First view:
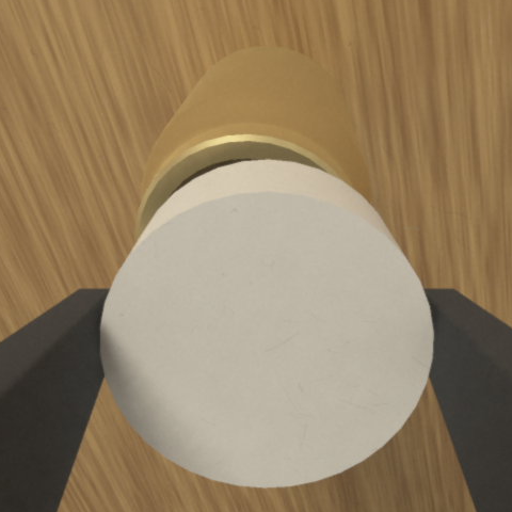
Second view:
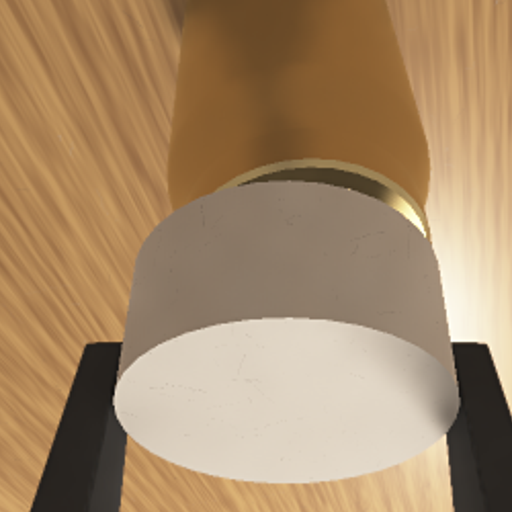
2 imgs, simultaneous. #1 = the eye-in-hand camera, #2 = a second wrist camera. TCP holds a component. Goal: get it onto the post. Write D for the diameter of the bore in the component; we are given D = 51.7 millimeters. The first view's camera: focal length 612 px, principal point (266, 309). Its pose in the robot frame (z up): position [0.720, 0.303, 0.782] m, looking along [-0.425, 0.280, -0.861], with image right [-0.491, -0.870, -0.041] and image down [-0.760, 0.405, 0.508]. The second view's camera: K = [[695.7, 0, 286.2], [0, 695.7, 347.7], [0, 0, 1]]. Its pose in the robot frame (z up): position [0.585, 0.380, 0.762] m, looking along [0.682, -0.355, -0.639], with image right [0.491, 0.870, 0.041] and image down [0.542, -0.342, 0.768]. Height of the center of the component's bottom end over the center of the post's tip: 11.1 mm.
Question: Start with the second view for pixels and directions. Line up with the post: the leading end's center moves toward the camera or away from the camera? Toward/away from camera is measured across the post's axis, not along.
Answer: away
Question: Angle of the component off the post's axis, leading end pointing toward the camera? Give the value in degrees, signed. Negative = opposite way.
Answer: 6
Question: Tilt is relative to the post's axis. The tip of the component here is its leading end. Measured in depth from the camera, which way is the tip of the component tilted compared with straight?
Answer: Toward the camera
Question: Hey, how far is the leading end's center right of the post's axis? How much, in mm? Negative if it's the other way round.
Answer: -4.0
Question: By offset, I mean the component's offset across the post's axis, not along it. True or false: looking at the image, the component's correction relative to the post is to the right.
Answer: True
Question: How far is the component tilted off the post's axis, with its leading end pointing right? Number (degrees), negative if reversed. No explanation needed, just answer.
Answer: 3
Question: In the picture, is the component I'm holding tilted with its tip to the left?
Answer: No
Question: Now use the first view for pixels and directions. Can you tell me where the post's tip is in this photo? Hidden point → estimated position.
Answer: (249, 252)
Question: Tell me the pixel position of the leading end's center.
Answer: (266, 296)
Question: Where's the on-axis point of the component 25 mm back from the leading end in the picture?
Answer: (266, 353)
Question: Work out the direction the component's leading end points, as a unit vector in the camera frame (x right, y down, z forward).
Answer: [0.00, -0.41, 0.91]
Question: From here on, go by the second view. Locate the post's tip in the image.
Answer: (305, 269)
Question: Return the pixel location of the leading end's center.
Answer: (286, 292)
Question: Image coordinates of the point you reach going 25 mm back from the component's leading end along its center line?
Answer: (286, 411)
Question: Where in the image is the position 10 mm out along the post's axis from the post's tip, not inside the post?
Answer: (308, 305)
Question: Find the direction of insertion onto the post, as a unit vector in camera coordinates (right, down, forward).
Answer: [-0.04, -0.77, 0.64]
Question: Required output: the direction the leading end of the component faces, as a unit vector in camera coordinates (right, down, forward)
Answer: [0.00, -0.83, 0.55]
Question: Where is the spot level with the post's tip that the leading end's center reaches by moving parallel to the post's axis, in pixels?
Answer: (284, 252)
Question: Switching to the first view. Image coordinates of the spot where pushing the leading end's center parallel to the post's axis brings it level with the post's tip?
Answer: (268, 271)
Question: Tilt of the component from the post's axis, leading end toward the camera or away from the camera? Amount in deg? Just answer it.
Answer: away, 7 degrees
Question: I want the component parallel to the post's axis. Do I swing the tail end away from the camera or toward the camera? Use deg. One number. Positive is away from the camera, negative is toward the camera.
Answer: 7
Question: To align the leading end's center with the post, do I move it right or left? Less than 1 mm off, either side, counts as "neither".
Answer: left
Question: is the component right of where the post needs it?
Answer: yes
